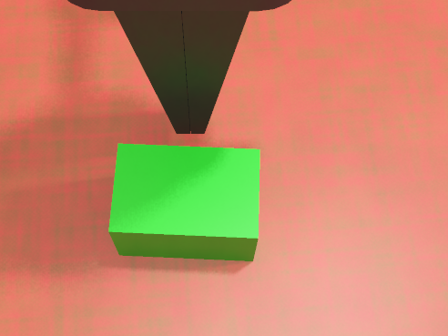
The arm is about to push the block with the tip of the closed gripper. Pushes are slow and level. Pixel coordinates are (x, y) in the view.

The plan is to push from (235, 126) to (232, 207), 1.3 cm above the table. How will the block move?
It slides, and turns clockwise by about 35° (seen from above).
